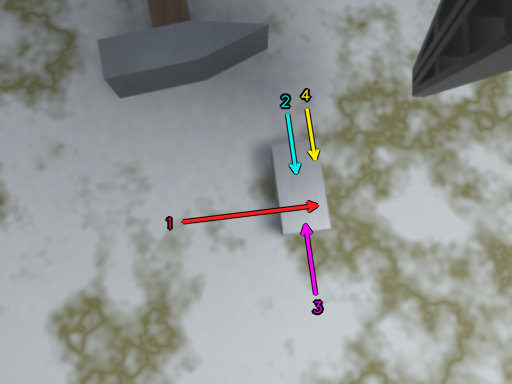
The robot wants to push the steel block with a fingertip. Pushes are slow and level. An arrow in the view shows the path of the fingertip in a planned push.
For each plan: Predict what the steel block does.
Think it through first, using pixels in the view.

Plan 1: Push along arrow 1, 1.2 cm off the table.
Center of mass: (298, 189)
Path: (183, 221) to (316, 205)
Looking along the push, its line passes 1.0 cm right of the center of mass.
Pushing on the right turns it counterclockwise.
Answer: It slides, and turns counterclockwise by about 40° (seen from above).
